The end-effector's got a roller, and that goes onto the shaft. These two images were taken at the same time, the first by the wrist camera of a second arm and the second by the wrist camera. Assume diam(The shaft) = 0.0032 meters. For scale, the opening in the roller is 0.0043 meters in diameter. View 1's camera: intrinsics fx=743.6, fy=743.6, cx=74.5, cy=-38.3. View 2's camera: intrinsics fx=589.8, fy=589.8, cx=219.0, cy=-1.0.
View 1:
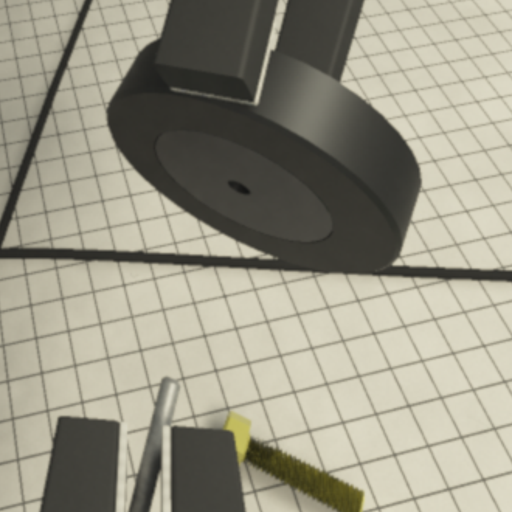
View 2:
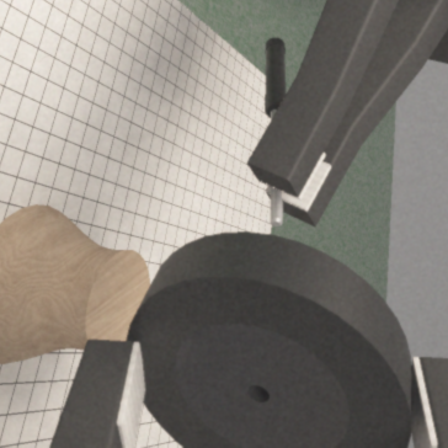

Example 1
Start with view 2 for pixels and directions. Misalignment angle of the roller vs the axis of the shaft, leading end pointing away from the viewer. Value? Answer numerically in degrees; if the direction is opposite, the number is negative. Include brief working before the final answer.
Leading end at (272, 338)
10 mm back along its center line: (261, 382)
If it were straight, that would be at (272, 388)
The difference has a component of 3.8 px toward the viewer
At about 3.06 px/mm, that's 3.8 / 3.06 = 1.2 mm
Its tail end leans asin(1.2 / 10) = 7° that way, so its leading end points away from the viewer
So: +7
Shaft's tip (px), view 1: (172, 378)
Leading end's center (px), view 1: (238, 187)
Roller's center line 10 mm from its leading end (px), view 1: (259, 141)
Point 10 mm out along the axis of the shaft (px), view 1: (188, 313)
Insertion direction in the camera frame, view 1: [-0.32, 0.85, -0.41]
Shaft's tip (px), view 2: (276, 224)
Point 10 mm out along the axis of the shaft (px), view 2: (276, 256)
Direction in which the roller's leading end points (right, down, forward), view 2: [0.29, -0.34, 0.89]
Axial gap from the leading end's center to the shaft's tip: 32.7 mm
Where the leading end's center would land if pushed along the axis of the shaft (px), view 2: (272, 215)
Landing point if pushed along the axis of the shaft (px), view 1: (192, 385)
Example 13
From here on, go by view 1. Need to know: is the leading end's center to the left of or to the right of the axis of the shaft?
Right
